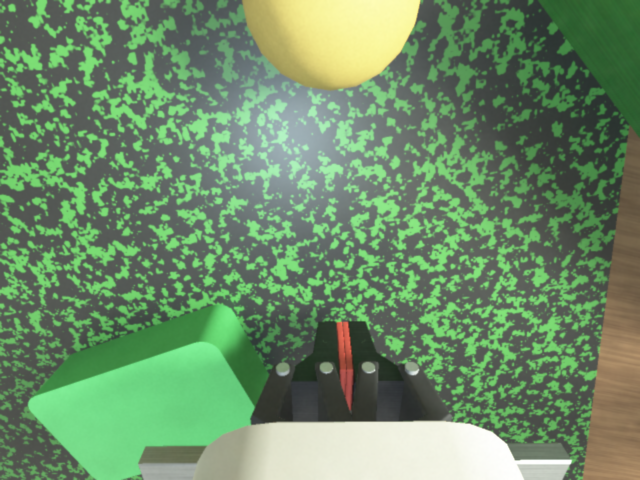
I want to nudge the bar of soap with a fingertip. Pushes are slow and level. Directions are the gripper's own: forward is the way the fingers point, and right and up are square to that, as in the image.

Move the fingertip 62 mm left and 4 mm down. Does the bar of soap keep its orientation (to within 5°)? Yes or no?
No
